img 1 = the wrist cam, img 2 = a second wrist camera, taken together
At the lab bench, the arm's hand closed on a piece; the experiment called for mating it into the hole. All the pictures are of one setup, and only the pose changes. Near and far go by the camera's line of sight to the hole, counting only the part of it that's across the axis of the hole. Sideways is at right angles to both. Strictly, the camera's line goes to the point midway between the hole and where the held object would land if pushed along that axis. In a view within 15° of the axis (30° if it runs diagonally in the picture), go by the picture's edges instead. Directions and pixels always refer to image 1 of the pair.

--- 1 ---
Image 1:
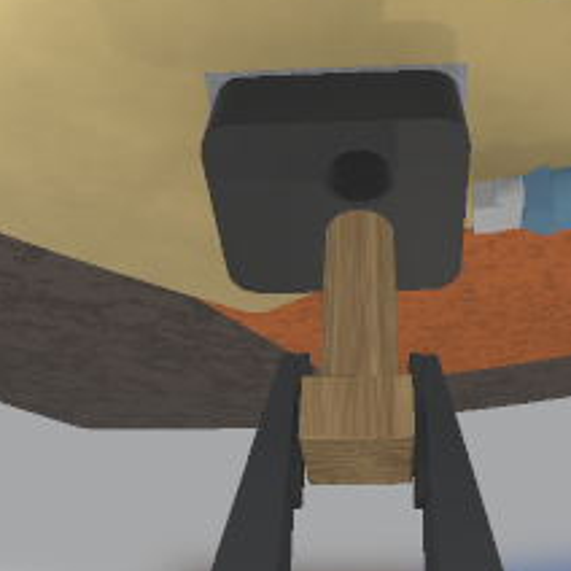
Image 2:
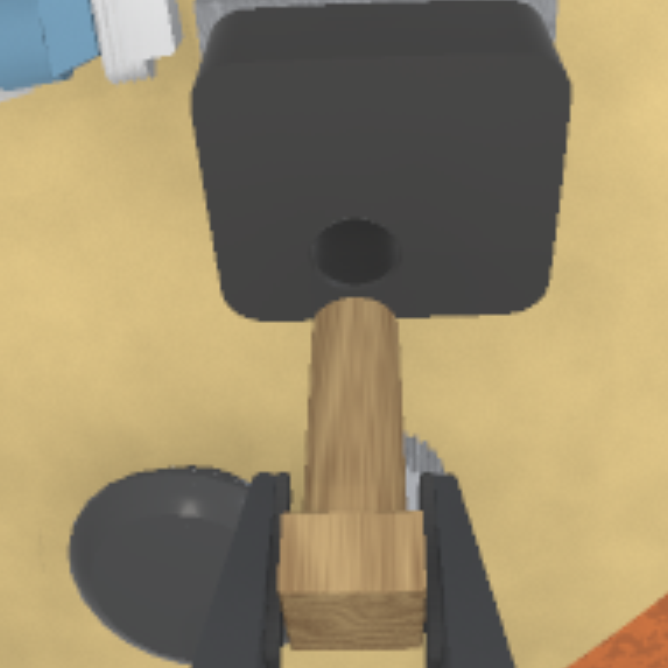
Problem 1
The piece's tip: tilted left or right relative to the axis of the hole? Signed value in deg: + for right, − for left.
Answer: 0

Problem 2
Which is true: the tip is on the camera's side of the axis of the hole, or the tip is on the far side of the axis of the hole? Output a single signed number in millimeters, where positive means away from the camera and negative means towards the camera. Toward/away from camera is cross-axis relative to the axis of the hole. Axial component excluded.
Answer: 0

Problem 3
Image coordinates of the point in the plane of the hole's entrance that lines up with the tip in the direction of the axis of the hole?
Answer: (359, 178)

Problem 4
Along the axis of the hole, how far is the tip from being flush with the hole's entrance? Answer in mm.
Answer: 22 mm

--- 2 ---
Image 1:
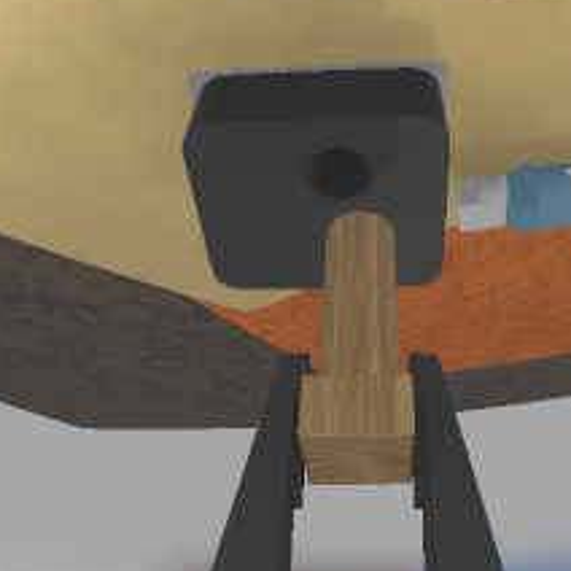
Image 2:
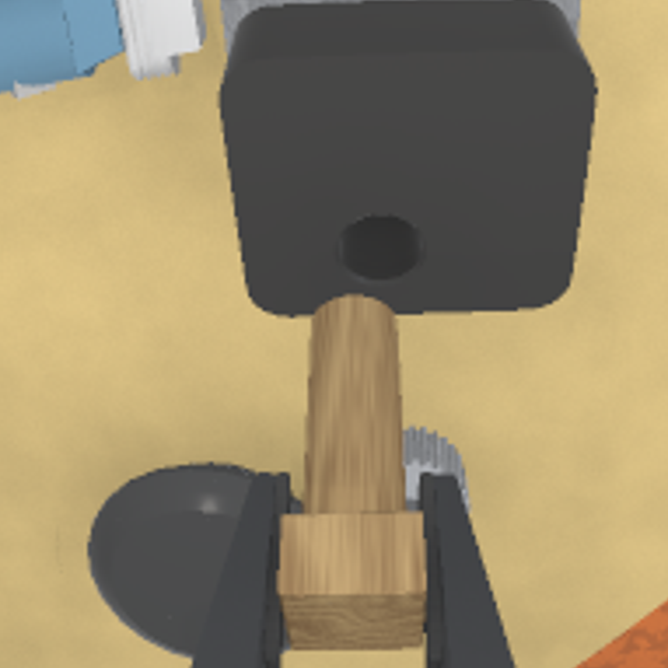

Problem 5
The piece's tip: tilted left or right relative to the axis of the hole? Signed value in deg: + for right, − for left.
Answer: 0

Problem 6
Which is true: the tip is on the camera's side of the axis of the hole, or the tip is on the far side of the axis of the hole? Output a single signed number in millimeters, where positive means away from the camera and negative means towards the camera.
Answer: 0

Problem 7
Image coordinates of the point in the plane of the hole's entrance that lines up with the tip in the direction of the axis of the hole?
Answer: (360, 176)

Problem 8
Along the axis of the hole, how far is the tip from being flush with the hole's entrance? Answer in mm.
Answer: 24 mm

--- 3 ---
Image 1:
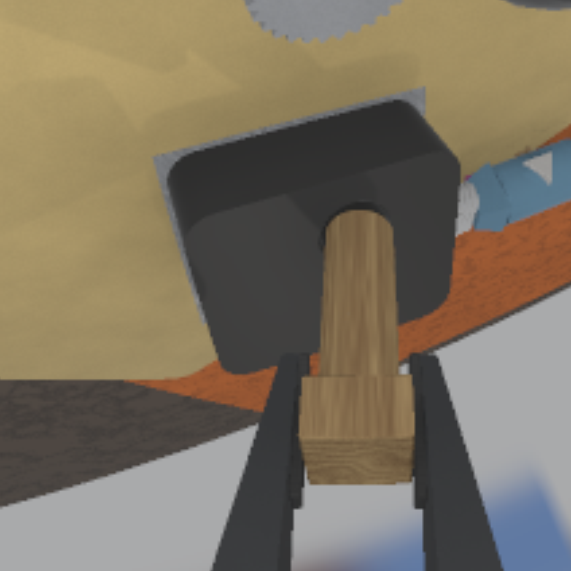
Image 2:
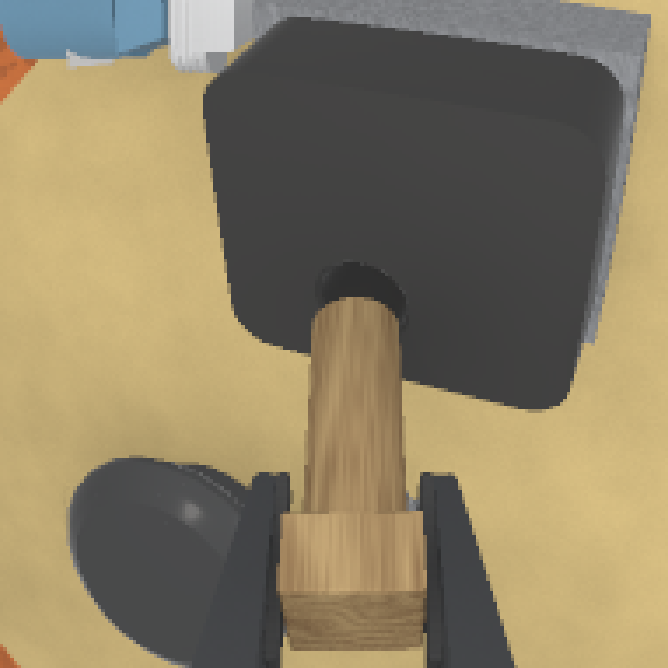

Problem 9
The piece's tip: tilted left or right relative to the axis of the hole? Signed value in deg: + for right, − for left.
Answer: +20

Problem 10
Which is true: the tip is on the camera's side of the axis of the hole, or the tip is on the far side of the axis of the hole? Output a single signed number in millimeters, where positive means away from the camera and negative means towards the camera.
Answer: -3

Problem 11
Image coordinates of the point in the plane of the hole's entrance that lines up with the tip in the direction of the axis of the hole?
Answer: (352, 223)

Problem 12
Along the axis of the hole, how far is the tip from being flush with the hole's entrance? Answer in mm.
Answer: 5 mm

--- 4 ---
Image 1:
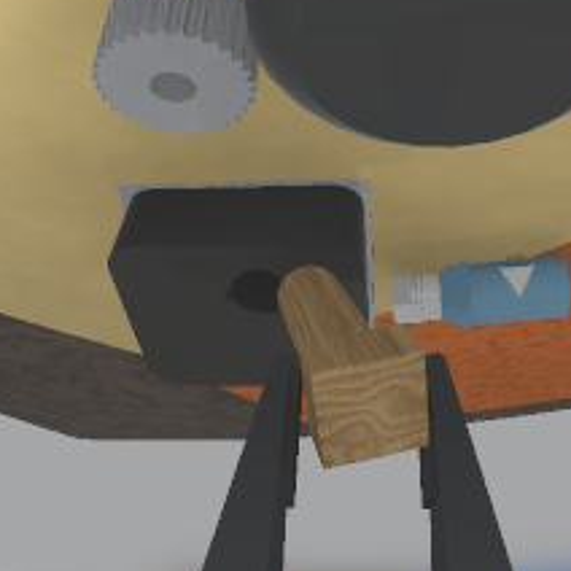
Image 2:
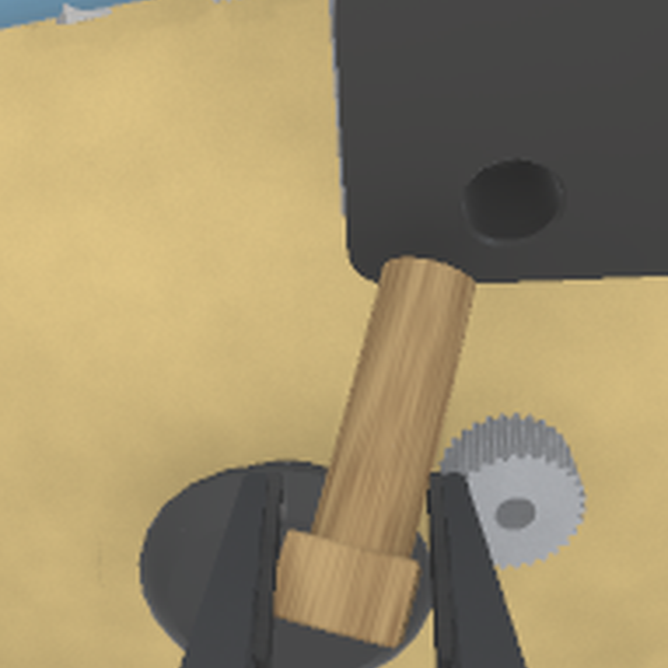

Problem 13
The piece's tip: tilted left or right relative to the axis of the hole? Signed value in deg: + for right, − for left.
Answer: -11

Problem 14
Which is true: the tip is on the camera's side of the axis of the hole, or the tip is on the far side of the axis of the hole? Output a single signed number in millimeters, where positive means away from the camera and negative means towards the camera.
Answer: -12

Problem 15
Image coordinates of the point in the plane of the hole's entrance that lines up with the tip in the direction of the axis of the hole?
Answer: (311, 271)

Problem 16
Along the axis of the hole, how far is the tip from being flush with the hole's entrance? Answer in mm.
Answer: 9 mm
